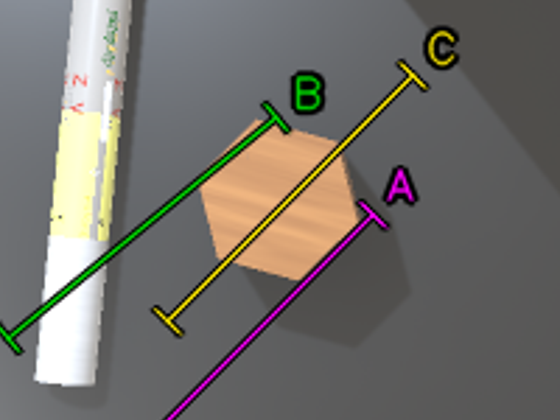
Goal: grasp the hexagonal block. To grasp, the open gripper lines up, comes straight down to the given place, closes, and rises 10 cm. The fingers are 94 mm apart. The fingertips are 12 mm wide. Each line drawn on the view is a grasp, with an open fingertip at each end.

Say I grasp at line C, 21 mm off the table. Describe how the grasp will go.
It's held firmly, and lifts cleanly.
